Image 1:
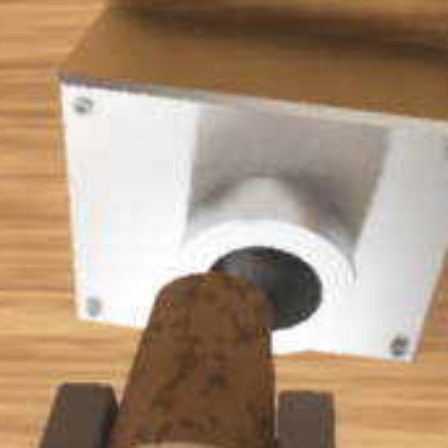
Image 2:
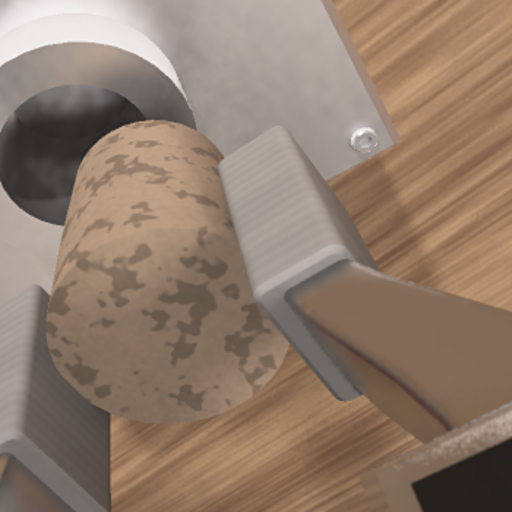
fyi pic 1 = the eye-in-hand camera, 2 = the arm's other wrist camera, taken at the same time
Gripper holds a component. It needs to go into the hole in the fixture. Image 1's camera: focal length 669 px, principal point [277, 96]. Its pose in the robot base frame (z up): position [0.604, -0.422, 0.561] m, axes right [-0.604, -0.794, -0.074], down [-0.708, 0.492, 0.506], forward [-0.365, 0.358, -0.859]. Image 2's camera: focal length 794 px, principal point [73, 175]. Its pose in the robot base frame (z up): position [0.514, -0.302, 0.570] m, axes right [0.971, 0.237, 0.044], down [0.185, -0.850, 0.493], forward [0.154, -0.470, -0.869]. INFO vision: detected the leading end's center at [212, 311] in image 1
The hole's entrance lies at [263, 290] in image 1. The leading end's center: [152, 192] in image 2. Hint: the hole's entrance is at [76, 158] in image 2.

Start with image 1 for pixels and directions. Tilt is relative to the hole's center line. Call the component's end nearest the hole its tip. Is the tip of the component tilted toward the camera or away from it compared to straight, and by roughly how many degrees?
Toward the camera, 4°

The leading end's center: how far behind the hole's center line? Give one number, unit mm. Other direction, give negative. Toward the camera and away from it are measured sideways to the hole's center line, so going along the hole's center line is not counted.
-4.6

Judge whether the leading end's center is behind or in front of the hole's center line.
In front

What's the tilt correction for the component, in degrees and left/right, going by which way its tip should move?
3° right

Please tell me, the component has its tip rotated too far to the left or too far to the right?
Too far to the left.

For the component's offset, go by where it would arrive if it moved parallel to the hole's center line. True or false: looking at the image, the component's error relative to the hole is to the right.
False

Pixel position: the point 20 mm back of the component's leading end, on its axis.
[197, 420]

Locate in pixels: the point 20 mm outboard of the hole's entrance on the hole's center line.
[252, 380]

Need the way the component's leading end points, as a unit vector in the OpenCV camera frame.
[0.04, -0.58, 0.82]

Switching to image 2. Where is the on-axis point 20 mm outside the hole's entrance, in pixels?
[83, 234]

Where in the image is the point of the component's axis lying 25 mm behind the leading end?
[164, 304]

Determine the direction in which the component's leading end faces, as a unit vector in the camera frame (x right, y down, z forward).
[0.04, -0.46, 0.89]

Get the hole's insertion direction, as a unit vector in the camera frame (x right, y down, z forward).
[-0.04, -0.49, 0.87]

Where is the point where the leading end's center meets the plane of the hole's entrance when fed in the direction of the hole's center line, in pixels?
[143, 154]

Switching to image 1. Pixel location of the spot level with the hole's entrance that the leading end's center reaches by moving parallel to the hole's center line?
[221, 266]

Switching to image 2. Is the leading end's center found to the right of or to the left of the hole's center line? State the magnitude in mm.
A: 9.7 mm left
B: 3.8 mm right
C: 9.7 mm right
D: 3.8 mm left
C

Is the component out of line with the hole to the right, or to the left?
right

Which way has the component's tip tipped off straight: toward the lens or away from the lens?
Away from the lens, by 3°.
